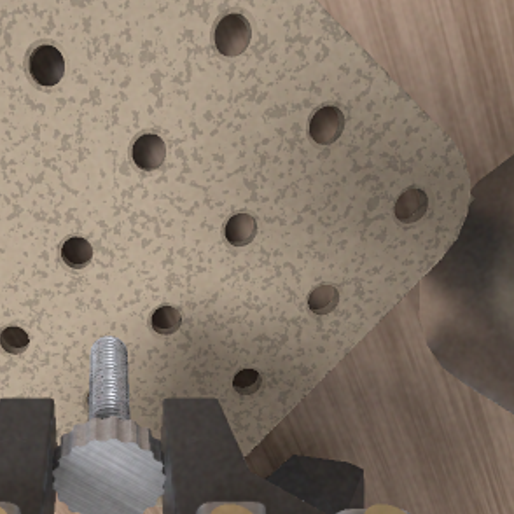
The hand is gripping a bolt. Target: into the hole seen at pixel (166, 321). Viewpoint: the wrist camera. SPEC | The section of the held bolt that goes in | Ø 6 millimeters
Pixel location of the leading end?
[109, 351]
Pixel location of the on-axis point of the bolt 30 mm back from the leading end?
[109, 482]
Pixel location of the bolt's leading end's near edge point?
[106, 335]
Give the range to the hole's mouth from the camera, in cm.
15.8 cm
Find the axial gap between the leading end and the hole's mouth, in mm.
51.6 mm
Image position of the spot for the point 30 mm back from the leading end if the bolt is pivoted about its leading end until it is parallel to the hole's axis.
[106, 440]
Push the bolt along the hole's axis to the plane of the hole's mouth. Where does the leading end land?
[111, 270]
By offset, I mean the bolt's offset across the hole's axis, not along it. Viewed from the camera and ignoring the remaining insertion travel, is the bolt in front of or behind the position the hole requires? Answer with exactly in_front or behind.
in_front
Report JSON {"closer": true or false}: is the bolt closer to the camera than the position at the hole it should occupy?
{"closer": true}
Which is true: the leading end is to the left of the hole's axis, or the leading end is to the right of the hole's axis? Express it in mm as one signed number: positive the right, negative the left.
-11.4
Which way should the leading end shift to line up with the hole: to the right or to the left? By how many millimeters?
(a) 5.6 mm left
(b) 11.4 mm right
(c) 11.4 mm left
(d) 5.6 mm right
b
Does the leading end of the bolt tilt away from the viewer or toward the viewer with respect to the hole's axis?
toward
